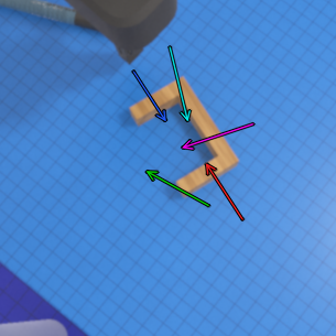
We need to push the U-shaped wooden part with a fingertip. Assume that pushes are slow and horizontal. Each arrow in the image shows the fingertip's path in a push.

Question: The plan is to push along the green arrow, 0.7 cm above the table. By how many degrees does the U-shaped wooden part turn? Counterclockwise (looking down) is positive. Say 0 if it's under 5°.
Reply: -36
